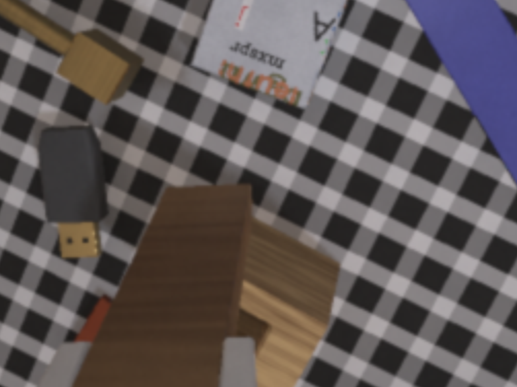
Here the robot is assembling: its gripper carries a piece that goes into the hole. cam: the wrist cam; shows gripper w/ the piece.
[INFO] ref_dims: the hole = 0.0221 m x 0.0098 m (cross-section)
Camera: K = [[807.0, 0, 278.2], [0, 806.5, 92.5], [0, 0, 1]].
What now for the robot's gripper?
Swing the piece's back end 7° to the left and 4° toward the top of the picture, pivoting on its tip. Twist it 29° clockwise, as seen from its back end. Move the piece 2.7 mm to the right and 33.0 mm toward the bottom of the picture. Then push it straight in.

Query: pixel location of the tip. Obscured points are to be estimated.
(209, 201)

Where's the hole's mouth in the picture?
(223, 320)

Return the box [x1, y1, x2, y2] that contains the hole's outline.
[179, 285, 269, 356]

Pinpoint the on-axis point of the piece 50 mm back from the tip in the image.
(182, 292)

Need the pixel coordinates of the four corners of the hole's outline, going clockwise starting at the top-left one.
(194, 285), (269, 325), (252, 356), (179, 316)

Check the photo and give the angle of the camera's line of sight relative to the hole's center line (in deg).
27°

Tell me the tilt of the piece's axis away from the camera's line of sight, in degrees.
21°

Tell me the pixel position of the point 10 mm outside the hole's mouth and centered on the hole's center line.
(215, 338)

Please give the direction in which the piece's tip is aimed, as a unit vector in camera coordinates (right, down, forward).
[0.02, -0.22, 0.98]

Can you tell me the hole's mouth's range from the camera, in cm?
22.0 cm

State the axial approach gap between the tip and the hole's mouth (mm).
2.6 mm

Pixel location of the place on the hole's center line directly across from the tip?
(221, 325)

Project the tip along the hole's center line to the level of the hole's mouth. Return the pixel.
(212, 198)
